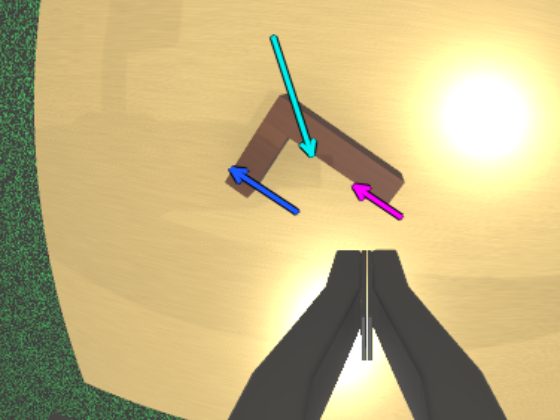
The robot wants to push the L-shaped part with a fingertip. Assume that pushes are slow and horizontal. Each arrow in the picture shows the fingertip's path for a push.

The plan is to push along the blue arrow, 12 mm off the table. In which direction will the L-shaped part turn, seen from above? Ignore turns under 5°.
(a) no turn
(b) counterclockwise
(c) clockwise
c
